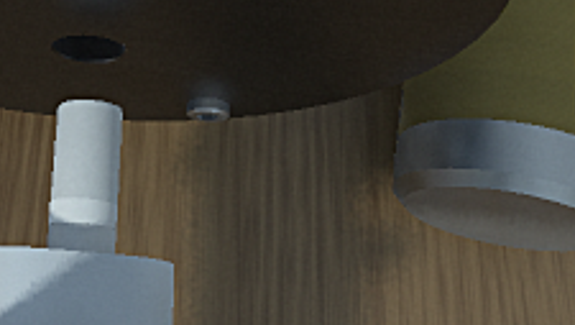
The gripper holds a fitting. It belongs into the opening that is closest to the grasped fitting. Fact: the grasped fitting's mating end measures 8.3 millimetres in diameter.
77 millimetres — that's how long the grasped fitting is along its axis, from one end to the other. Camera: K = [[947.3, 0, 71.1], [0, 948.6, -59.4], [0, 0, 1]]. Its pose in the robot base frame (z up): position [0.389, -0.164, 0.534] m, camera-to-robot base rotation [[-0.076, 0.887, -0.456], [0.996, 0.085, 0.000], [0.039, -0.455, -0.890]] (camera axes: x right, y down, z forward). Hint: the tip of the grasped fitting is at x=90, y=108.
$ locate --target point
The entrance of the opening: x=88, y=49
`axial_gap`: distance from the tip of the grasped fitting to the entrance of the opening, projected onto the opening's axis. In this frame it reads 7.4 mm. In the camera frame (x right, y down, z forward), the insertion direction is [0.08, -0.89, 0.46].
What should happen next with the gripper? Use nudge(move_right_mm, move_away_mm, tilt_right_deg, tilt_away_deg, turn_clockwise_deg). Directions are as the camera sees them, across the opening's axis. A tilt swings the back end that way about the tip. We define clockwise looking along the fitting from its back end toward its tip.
nudge(-0.7, -1.4, 0, -2, 0)
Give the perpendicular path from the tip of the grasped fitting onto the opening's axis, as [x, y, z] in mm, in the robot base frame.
[0.0, -0.8, 1.4]
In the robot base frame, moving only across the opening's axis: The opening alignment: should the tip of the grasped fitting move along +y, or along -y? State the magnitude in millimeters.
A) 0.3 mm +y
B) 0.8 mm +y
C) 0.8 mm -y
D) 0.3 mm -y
C
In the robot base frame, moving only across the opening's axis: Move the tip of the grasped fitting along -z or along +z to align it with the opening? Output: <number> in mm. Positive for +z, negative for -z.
+1.4
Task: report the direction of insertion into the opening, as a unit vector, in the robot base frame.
[-1.00, 0.00, 0.00]
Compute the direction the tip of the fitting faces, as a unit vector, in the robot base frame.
[-1.00, 0.00, 0.04]
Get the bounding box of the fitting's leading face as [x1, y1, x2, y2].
[60, 99, 120, 116]
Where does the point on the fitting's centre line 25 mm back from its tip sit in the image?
x=76, y=316
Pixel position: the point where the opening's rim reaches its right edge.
x=124, y=52
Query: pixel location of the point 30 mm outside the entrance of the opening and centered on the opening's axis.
x=71, y=291
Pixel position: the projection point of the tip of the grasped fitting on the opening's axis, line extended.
x=84, y=104
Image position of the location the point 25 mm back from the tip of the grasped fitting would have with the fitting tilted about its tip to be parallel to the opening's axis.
x=76, y=316
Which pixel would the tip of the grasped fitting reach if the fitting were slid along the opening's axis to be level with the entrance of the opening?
x=94, y=53
